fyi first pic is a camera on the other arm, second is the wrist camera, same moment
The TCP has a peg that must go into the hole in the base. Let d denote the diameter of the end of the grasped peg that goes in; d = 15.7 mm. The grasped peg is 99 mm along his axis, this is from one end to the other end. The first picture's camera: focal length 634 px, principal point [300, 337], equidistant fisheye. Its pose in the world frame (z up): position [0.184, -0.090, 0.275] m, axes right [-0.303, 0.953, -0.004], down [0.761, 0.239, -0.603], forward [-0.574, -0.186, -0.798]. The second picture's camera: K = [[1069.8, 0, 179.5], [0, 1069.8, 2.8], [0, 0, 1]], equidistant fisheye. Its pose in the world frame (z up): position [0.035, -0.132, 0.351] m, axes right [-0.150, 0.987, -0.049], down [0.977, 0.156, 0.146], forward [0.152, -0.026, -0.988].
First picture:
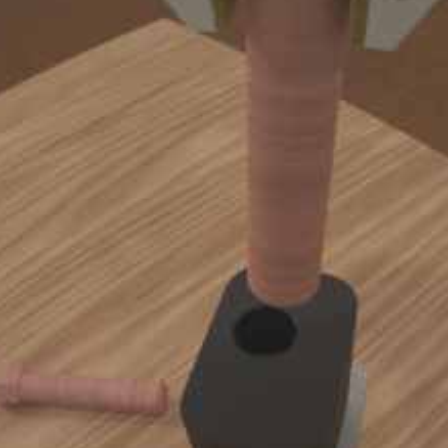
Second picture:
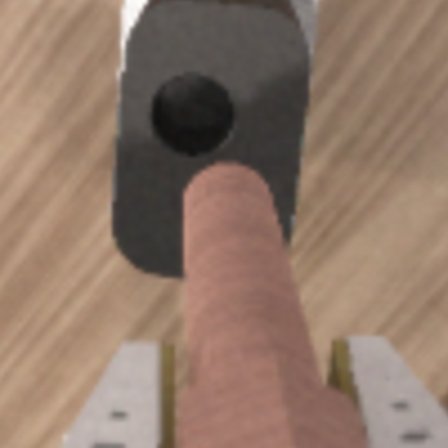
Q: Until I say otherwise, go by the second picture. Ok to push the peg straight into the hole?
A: No. Swing the peg's rear end 3° left, pivoting on its tip. Shift the peg 8 mm left and 8 mm towards the camera. Then guide it straight in.
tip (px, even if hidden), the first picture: [283, 283]
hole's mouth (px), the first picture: [265, 329]
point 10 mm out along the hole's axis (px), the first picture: [263, 305]
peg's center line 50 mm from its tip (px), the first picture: [293, 85]
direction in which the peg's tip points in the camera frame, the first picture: [-0.05, 0.59, 0.80]
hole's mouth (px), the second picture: [192, 117]
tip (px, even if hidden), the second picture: [226, 203]
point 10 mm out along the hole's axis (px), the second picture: [190, 130]
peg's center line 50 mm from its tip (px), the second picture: [245, 325]
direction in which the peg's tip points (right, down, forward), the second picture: [-0.01, -0.15, 0.99]
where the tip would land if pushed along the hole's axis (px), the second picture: [227, 157]
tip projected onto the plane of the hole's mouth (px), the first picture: [286, 358]
